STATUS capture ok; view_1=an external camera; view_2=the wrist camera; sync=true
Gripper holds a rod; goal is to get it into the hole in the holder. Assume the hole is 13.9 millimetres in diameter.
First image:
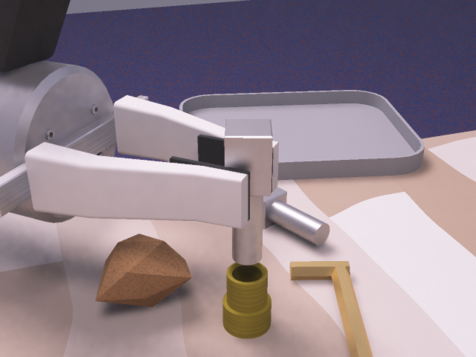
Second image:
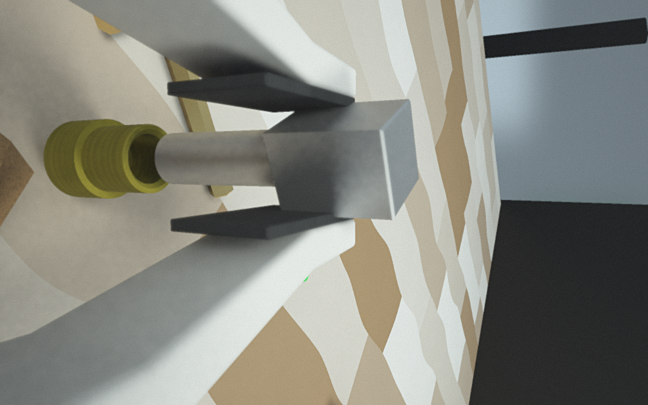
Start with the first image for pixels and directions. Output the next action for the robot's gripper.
It's lined up and straight, so slide it straight in.
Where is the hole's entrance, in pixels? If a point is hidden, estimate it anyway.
(247, 271)
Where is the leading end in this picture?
(247, 256)
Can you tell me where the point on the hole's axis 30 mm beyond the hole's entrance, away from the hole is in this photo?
(247, 215)
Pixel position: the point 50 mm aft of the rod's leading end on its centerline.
(248, 156)
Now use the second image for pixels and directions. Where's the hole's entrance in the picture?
(152, 158)
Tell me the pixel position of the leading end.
(174, 158)
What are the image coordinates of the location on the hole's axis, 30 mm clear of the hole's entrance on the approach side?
(240, 158)
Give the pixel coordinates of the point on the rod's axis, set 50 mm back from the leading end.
(344, 157)
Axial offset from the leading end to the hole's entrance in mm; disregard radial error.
8.3 mm
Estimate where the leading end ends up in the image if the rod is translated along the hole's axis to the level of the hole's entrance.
(151, 158)
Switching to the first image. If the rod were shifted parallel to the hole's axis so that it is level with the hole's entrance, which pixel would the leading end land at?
(247, 271)
